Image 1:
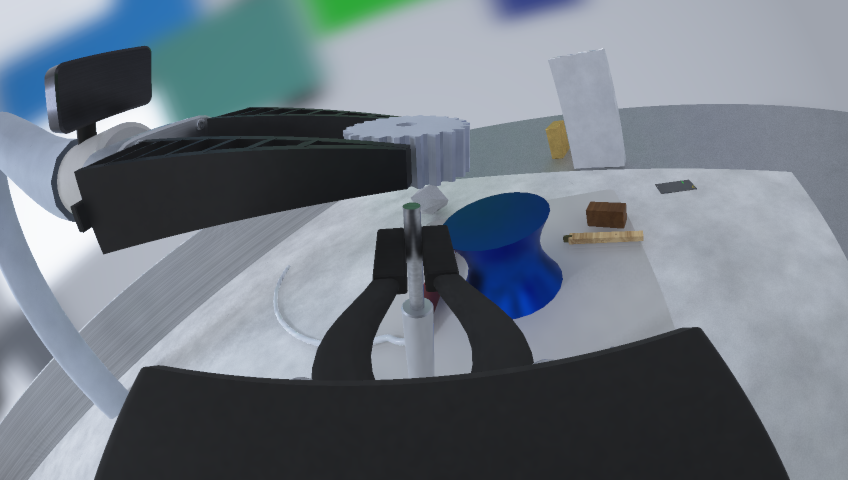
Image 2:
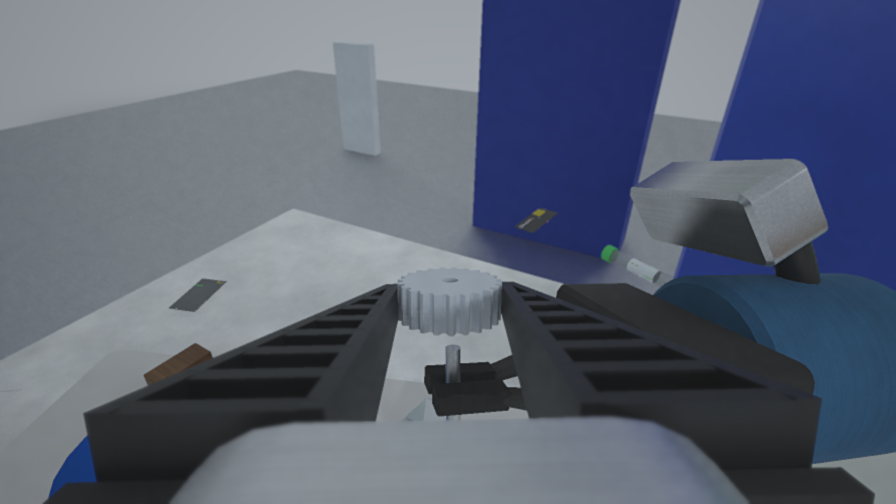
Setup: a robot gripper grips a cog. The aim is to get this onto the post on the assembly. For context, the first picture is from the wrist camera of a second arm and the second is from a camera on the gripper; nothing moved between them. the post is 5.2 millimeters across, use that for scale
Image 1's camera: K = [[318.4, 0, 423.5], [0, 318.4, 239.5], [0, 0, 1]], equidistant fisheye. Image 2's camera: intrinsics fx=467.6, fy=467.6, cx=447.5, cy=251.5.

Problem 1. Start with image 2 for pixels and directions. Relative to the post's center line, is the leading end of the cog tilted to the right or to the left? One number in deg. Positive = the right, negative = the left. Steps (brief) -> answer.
Leading end at x=449, y=316
10 mm back along its center line: x=449, y=287
If it were straight, that would be at x=449, y=287
The difference has a component of 0.4 px to the right
At about 3.07 px/mm, that's 0.4 / 3.07 = 0.1 mm
Its rear end leans asin(0.1 / 10) = 1° that way, so its leading end points to the left
Answer: -1
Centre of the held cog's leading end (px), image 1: x=409, y=167
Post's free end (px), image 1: x=411, y=205
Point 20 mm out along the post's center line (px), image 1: x=408, y=137
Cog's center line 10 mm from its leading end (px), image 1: x=406, y=132
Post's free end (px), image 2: x=452, y=347
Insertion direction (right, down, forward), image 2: [0.01, 0.98, 0.21]
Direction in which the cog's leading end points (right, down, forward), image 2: [-0.01, 0.98, 0.21]
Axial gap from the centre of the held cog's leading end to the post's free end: 11.2 mm
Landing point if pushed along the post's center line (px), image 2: x=449, y=348
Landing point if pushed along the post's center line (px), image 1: x=410, y=204
